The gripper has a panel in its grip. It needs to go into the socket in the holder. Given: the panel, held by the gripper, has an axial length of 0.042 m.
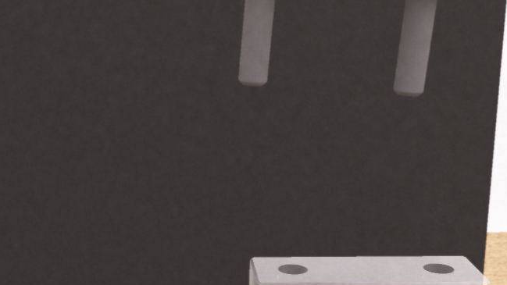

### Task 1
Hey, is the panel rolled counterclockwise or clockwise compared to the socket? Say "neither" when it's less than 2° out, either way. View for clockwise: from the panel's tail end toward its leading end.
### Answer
clockwise
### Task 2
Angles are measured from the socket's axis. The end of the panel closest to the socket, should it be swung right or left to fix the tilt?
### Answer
It should be swung right.
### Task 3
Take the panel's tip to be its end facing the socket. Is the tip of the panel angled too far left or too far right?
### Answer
Too far left
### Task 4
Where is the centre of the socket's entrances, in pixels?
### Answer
[365, 268]
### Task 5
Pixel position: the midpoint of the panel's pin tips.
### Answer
[329, 89]
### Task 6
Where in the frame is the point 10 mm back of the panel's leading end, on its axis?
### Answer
[337, 24]
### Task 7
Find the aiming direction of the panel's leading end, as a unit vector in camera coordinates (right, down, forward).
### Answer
[-0.05, 0.95, 0.30]
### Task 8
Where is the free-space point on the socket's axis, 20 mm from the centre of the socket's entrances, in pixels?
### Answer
[372, 151]
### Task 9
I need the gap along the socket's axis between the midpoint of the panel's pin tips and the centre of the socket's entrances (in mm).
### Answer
30 mm
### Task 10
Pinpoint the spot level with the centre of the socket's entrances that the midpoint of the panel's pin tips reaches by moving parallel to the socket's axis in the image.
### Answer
[320, 269]
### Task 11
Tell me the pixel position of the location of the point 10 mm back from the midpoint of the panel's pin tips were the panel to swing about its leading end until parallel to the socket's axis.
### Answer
[332, 24]
